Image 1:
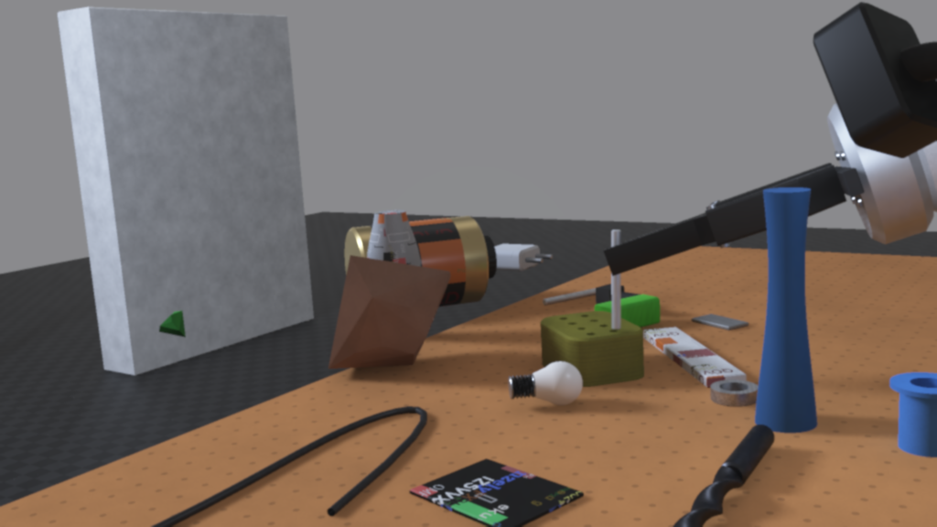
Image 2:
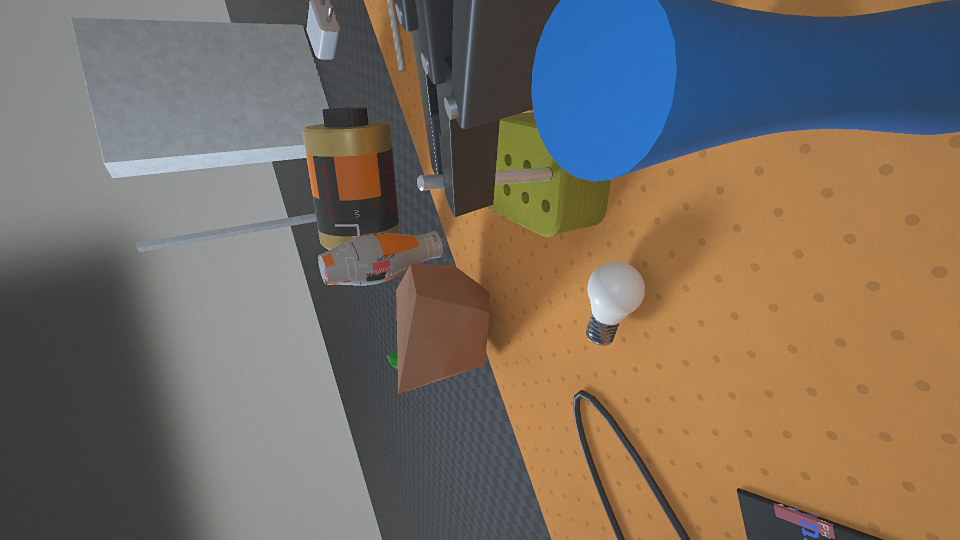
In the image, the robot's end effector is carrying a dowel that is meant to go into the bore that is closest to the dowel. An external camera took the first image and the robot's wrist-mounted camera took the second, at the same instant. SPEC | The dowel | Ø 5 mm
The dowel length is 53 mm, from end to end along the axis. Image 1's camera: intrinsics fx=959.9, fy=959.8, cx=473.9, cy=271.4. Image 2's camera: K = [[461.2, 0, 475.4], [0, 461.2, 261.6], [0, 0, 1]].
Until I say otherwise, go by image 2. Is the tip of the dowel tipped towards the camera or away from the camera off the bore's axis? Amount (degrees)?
2° towards

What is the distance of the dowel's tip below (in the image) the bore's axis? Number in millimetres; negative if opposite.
0.3

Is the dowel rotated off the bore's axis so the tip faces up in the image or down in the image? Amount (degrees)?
4° down

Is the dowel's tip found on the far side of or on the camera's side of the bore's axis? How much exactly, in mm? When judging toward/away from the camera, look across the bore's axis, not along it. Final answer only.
2.0 mm to the camera's side
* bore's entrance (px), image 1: [614, 331]
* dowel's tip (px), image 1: [616, 329]
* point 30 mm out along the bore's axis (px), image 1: [612, 275]
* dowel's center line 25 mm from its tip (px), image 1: [616, 282]
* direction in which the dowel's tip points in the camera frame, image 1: [0.02, 0.99, 0.11]
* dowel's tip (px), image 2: [549, 174]
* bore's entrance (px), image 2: [548, 173]
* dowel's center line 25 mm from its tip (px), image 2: [492, 177]
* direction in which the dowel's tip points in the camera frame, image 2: [0.87, -0.14, 0.46]
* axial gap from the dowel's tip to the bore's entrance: 1.3 mm
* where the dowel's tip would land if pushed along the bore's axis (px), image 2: [551, 173]
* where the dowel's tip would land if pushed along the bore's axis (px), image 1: [616, 331]

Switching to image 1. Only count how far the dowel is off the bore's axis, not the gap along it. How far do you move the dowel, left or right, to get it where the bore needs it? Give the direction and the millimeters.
1.1 mm left

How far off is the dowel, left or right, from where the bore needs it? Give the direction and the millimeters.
1.1 mm right

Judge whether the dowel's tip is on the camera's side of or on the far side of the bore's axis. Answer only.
camera's side

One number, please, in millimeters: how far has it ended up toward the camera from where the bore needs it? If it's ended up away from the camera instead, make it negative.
+1.7 mm
